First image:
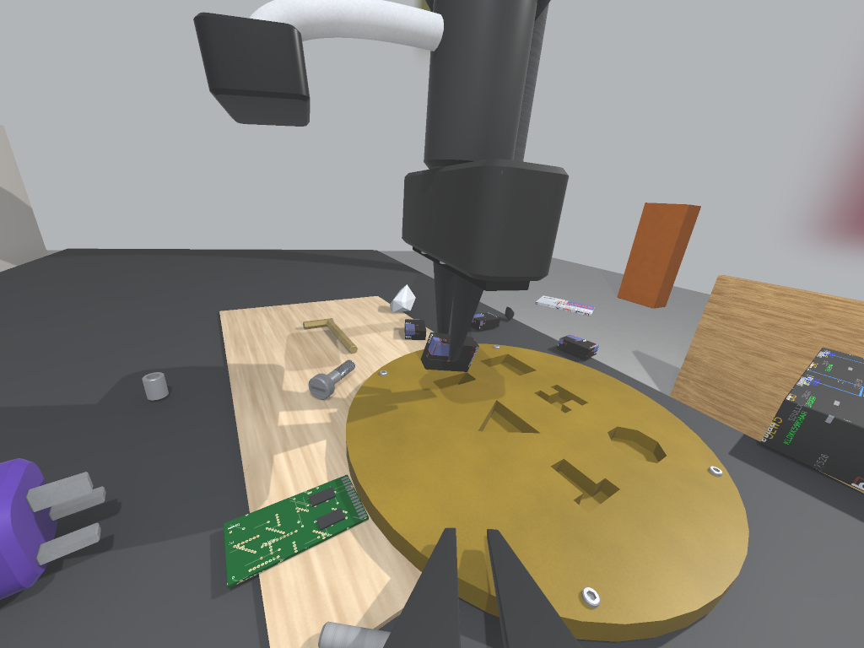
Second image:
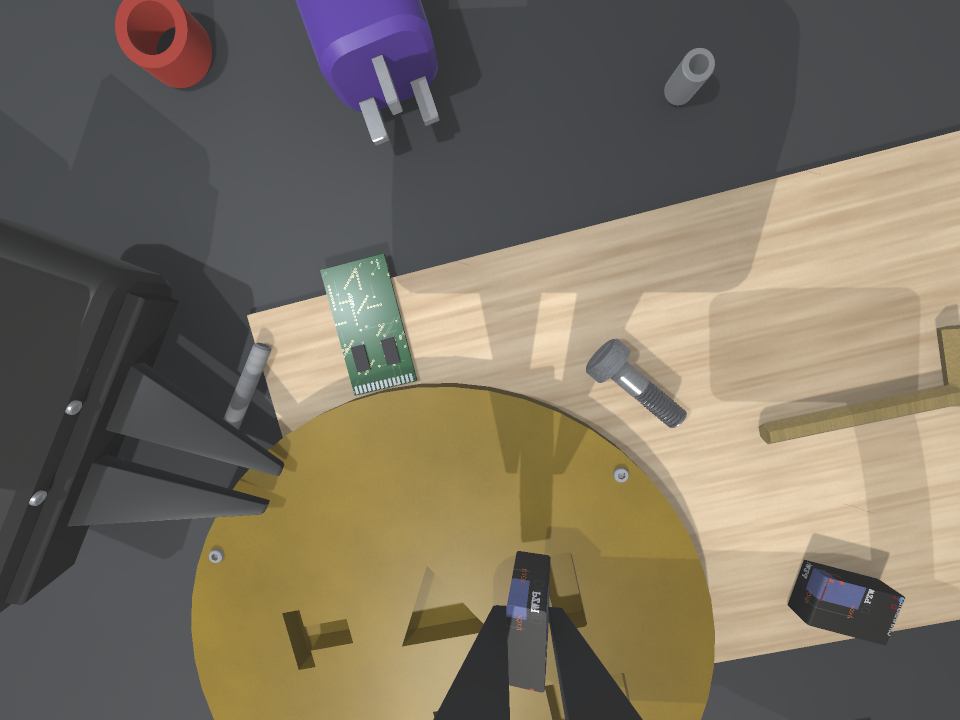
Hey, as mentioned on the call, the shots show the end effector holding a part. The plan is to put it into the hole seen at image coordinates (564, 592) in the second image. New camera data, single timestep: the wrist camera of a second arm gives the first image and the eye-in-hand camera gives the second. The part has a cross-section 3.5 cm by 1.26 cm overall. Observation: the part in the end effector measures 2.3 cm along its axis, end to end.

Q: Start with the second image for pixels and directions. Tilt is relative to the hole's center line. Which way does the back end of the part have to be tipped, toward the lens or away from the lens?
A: Toward the lens
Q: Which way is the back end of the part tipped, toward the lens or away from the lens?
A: Away from the lens
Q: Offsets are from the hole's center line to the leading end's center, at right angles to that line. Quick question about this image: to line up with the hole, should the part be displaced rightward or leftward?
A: It should be displaced rightward.
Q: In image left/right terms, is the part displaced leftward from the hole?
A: Yes
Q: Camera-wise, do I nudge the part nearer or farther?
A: farther
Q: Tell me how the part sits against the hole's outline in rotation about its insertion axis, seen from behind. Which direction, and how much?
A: Clockwise, 13 degrees
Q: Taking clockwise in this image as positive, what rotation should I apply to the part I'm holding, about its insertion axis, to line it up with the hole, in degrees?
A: -13°
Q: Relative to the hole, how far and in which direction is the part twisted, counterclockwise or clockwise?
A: It's twisted 13° clockwise.
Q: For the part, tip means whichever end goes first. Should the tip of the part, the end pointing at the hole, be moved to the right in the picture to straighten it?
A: No
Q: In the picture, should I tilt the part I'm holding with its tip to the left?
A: Yes
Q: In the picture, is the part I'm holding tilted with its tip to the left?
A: No
